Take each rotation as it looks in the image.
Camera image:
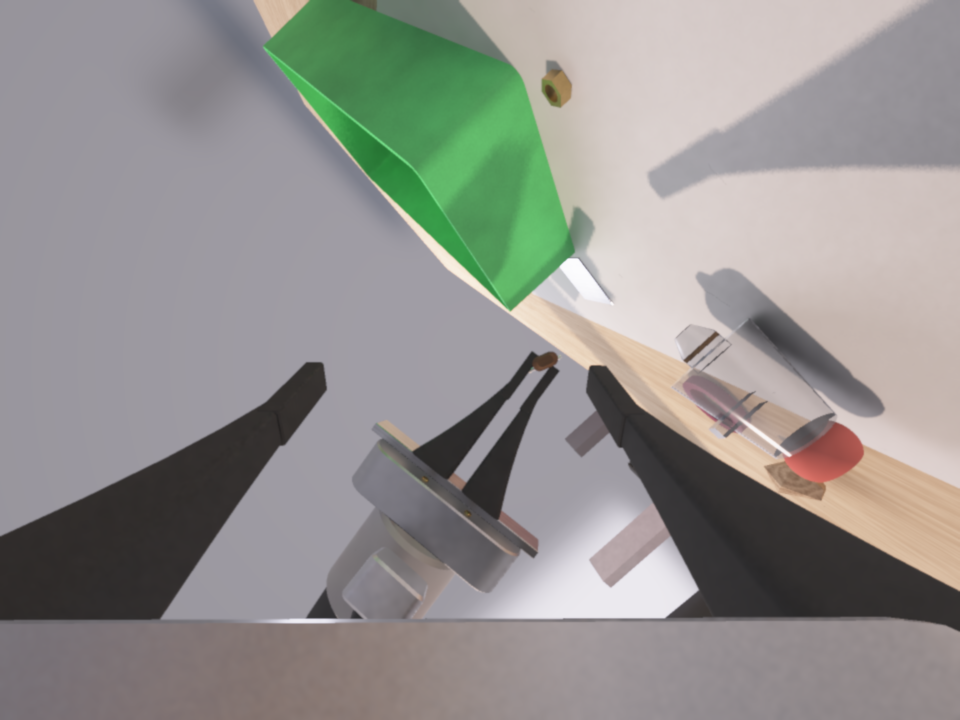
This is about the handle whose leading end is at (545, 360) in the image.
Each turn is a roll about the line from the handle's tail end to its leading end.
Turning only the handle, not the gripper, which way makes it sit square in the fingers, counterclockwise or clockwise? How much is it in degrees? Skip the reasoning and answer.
29° counterclockwise

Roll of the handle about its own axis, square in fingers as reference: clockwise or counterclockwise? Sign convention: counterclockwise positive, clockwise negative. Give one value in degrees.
-29
